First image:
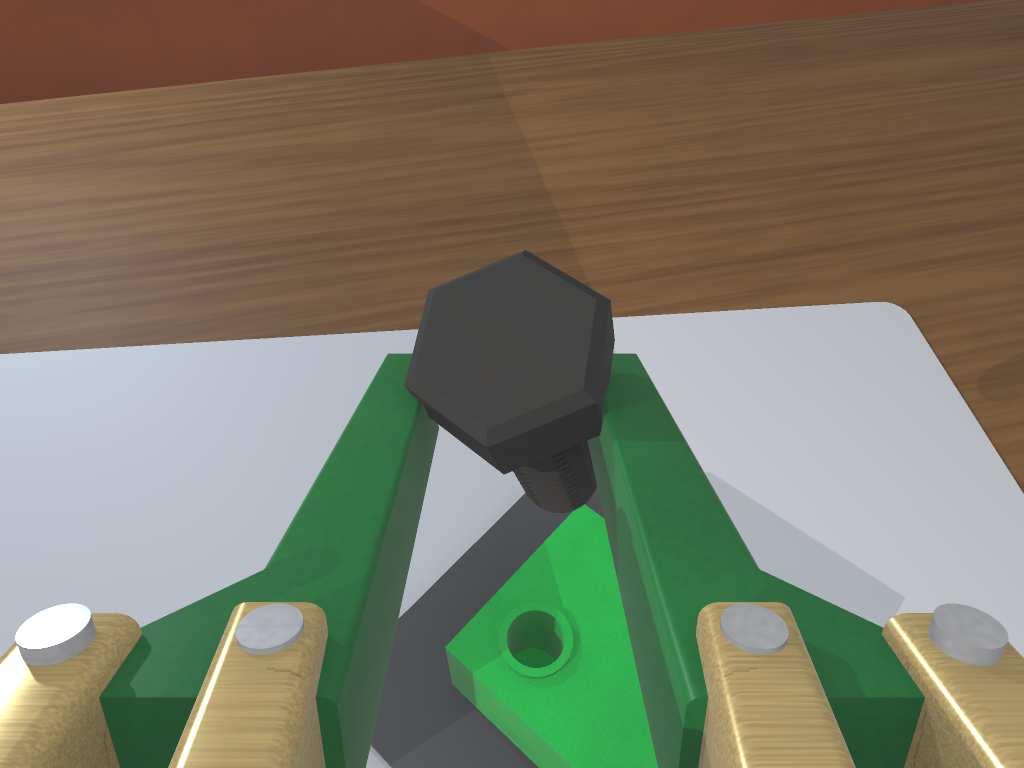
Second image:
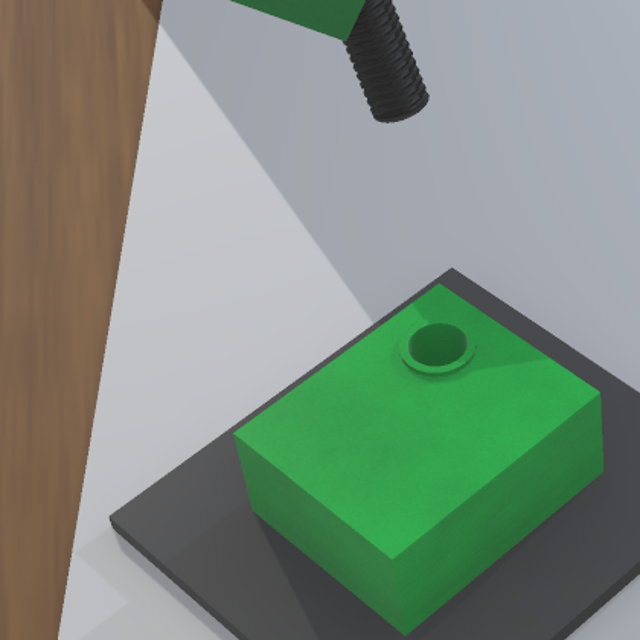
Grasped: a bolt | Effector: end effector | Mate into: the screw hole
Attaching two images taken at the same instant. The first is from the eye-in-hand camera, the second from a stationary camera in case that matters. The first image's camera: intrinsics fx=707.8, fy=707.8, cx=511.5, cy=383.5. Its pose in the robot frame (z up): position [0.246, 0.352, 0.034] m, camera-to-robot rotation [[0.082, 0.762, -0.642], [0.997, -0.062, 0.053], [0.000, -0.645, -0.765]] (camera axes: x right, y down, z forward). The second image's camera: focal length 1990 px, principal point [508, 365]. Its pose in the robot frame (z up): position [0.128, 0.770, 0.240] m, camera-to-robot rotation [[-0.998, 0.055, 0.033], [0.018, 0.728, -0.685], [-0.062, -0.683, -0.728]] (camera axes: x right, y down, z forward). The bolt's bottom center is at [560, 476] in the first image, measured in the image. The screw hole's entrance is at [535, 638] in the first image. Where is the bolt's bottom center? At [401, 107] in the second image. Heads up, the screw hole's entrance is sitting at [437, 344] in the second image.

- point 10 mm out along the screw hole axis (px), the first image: [536, 625]
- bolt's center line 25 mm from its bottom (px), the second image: [368, 23]
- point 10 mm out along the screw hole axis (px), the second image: [434, 320]
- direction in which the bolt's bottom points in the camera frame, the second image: [0.31, 0.78, 0.54]
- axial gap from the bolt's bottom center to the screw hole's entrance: 92 mm
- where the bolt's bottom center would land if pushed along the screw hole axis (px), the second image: [433, 351]
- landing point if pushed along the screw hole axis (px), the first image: [544, 641]

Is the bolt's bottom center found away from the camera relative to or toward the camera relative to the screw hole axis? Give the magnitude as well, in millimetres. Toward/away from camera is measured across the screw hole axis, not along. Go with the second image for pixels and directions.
toward, 2 mm

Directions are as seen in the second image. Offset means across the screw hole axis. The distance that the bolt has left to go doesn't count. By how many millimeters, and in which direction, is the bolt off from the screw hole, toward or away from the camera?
2 mm toward the camera

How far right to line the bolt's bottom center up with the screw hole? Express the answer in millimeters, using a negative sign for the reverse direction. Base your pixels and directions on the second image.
2

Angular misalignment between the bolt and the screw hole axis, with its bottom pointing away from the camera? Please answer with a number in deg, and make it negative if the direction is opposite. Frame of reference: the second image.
-13

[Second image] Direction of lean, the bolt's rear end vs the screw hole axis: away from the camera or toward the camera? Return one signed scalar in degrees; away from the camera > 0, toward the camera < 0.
13
